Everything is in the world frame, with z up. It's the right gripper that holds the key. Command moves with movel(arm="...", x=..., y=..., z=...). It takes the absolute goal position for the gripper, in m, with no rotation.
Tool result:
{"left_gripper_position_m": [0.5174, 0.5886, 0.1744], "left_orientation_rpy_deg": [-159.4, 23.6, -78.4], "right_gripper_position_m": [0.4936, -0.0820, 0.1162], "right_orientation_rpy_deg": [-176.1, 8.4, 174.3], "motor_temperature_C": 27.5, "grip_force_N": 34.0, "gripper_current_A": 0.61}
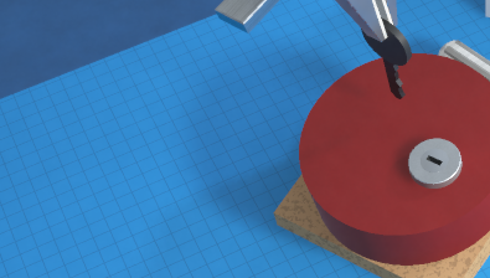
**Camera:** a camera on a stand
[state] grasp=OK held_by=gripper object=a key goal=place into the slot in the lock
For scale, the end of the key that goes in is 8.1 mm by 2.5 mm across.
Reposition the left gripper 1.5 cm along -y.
movel(arm="left", x=0.5174, y=0.5736, z=0.1744)
